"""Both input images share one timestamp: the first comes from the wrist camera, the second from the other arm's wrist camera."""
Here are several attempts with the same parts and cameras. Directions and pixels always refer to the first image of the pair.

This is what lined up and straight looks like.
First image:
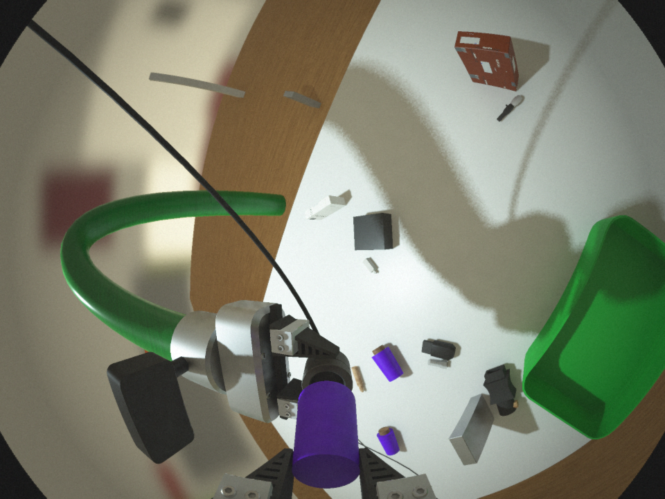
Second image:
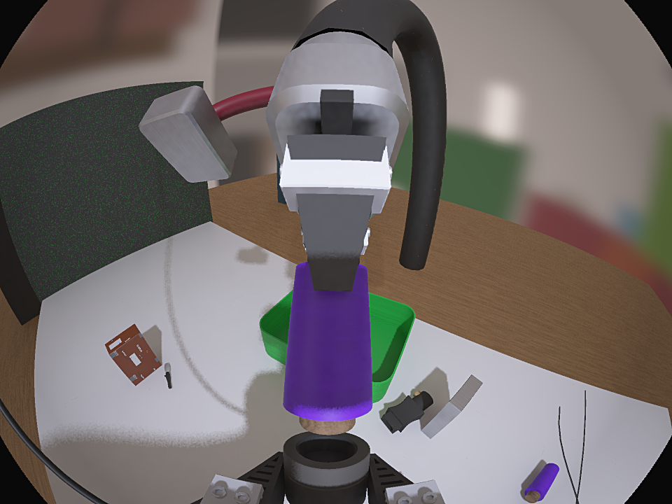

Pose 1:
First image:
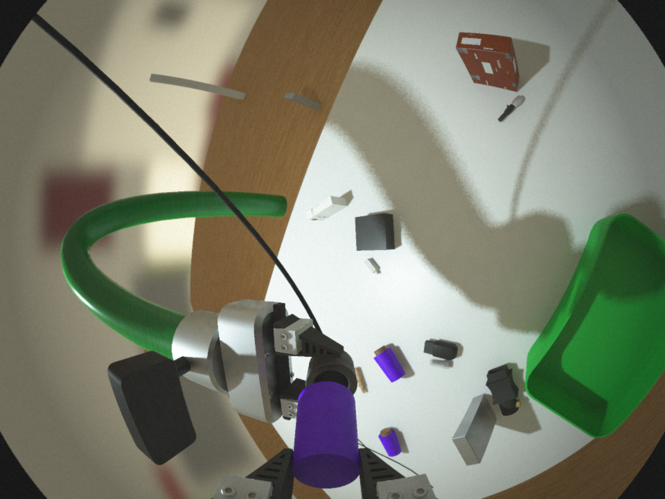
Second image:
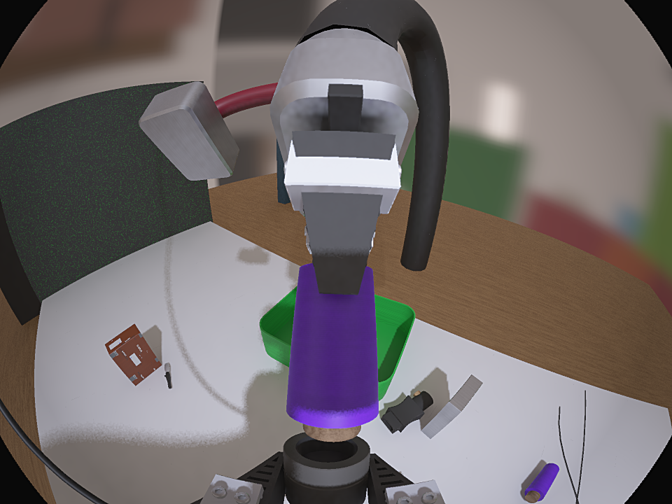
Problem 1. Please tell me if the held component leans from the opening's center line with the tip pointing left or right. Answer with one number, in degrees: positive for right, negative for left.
-0.4
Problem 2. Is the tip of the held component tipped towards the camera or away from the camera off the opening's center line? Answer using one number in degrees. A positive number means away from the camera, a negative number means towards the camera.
0.0
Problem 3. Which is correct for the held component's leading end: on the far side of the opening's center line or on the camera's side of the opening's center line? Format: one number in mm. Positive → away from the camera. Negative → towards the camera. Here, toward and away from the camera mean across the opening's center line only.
1.9
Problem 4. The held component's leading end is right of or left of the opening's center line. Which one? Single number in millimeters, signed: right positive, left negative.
-3.1
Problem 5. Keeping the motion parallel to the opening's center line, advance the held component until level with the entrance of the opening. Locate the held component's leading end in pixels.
(326, 387)

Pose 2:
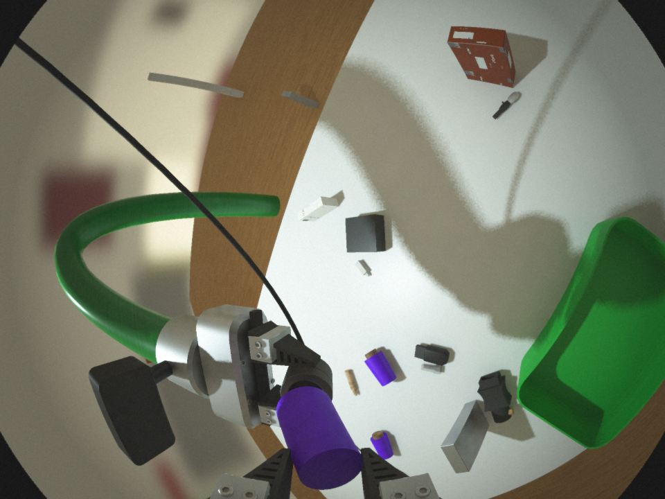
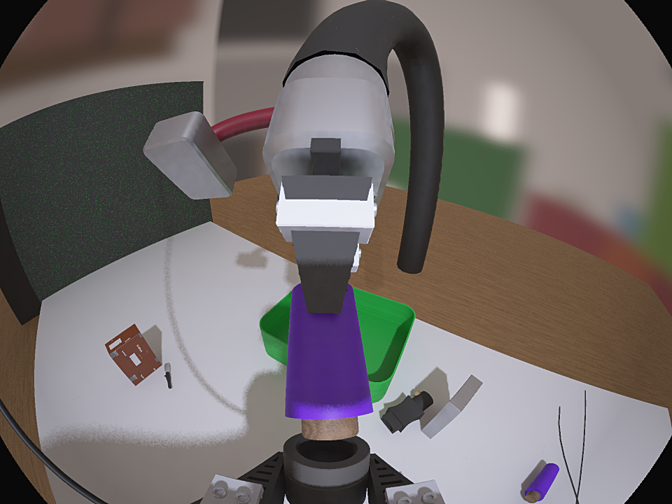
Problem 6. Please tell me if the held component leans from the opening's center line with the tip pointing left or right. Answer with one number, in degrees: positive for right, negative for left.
-16.0
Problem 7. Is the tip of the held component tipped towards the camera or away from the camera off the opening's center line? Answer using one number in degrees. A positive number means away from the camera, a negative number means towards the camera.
8.6
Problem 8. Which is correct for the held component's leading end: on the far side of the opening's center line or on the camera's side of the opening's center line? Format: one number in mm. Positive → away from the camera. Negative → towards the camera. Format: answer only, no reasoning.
1.8
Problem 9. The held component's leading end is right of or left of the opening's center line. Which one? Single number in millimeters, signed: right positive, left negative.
-1.9
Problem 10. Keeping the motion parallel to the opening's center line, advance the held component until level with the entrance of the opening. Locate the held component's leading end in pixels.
(303, 397)
